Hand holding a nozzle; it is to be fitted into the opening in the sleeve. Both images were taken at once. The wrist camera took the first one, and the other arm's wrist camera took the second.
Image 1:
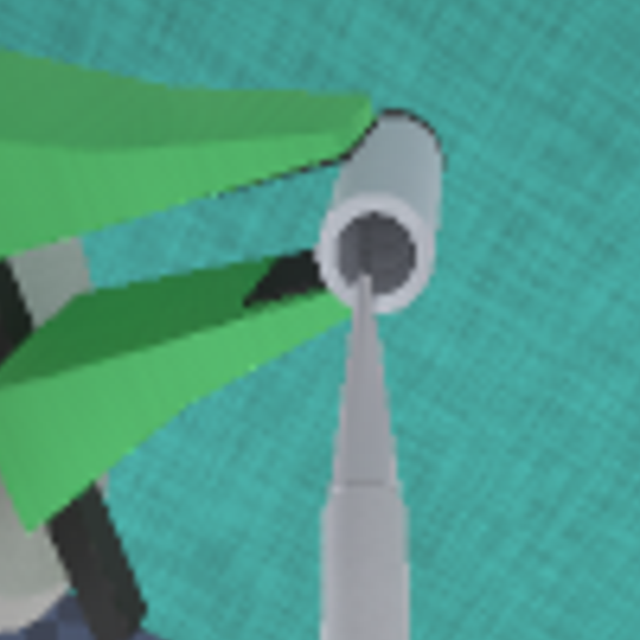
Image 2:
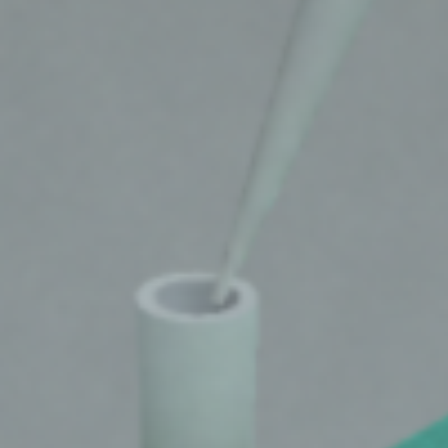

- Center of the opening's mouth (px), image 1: (375,254)
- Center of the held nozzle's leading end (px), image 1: (363,278)
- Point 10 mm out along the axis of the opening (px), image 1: (369,282)
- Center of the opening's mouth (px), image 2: (197,296)
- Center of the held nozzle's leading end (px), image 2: (217,300)
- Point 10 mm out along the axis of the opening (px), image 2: (198,197)
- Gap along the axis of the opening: 0.4 mm
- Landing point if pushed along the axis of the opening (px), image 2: (217,304)
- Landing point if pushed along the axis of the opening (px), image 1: (364,277)
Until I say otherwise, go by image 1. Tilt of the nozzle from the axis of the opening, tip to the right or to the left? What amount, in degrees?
Left, 8°
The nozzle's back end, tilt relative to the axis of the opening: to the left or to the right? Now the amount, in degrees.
Right, 8°
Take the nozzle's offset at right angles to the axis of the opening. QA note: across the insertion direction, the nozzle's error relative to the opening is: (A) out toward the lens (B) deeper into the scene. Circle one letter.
B
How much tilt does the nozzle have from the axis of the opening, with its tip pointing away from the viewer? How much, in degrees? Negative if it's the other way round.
-17
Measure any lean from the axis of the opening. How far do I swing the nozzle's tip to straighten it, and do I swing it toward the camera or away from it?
17°, away from the camera
